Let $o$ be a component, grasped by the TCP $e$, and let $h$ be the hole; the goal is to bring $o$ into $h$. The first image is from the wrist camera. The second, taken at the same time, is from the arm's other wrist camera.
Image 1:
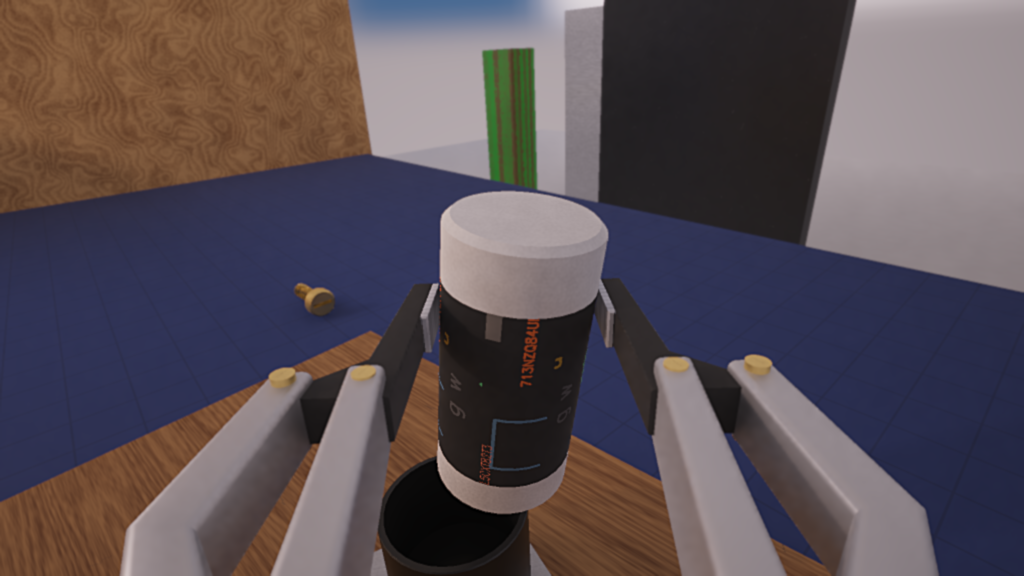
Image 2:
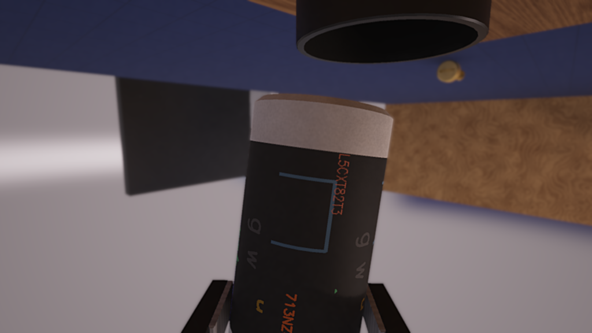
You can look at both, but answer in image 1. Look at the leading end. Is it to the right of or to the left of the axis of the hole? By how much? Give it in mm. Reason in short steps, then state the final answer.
Leading end at (501, 462), hole at (453, 504)
Gap along the axis ≈ 17.6 mm
Pushed straight in, it lands at (503, 500)
Its miss has a component of 50.9 px to the right
Scale that way ≈ 2.82 px/mm
Offset = 50.9 / 2.82 = 18.0 mm
So: 18.0 mm right
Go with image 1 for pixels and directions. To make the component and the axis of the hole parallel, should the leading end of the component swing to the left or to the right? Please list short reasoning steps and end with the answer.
Leading end at (501, 462)
50 mm back along its center line: (513, 342)
If it were straight, that would be at (492, 335)
The difference has a component of 19.2 px to the right
At about 3.34 px/mm, that's 19.2 / 3.34 = 5.7 mm
Its back end leans asin(5.7 / 50) = 7° that way, so its leading end points to the left
So: Right
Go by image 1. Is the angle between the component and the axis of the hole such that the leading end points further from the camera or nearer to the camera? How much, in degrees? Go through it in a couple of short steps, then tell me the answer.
If it were straight, the component would be seen about 47° from end-on
It's seen about 43° from end-on
Its back end leans 47 - 43 = 4° nearer to the camera, so its leading end points further from the camera
So: 4° further
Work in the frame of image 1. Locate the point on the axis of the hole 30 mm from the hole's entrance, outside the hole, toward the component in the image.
(444, 438)
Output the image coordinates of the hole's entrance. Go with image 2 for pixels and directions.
(383, 47)
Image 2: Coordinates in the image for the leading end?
(323, 106)
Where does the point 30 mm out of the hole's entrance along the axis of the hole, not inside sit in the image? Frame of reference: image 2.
(379, 145)
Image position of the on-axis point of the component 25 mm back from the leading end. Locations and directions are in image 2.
(312, 184)
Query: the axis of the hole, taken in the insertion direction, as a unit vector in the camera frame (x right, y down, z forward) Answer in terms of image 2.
[0.00, -0.99, -0.15]
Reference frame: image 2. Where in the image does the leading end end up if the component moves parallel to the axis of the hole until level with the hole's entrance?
(324, 48)
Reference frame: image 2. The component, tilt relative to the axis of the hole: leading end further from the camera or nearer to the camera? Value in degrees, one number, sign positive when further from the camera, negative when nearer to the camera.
5
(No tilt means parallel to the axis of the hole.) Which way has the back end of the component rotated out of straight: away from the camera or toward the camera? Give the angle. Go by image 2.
Toward the camera, 5°
